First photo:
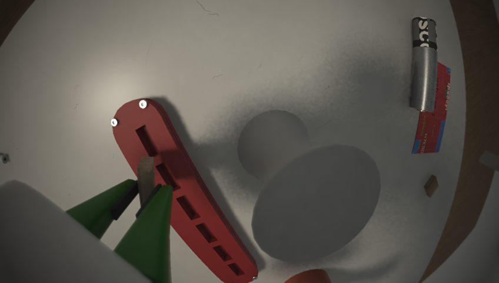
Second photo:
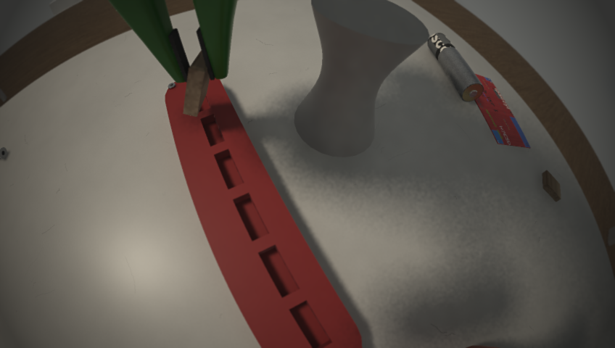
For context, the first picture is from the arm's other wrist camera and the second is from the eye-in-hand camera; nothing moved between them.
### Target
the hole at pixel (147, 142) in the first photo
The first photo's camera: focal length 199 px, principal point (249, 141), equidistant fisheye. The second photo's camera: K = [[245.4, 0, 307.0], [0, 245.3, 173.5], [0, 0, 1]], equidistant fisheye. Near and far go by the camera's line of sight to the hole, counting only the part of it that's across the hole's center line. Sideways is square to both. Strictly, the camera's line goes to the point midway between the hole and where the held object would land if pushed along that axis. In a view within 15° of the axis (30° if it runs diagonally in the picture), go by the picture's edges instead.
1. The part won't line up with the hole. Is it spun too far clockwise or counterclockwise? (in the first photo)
It's spun 28.8° too far clockwise.

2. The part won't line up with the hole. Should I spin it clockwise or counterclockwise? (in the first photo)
Spin it 28.8° counterclockwise.

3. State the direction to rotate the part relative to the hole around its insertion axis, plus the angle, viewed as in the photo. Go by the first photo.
counterclockwise, 28.8°

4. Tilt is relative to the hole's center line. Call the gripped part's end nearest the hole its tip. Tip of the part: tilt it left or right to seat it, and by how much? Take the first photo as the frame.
Right by 18.1°

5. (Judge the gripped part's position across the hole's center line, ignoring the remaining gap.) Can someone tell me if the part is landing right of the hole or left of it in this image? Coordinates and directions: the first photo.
It's landing right of it.

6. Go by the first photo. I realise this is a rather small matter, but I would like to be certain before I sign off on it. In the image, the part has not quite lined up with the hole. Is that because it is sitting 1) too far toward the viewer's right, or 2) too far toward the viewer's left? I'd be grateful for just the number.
1

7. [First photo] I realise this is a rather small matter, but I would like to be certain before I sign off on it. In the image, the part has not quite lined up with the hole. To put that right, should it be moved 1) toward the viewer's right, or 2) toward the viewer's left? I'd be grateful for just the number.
2

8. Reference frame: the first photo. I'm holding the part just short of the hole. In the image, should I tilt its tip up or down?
Up

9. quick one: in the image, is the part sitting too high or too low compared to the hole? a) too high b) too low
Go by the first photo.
b

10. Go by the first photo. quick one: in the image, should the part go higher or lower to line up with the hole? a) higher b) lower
a

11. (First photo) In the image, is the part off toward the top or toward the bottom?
Bottom
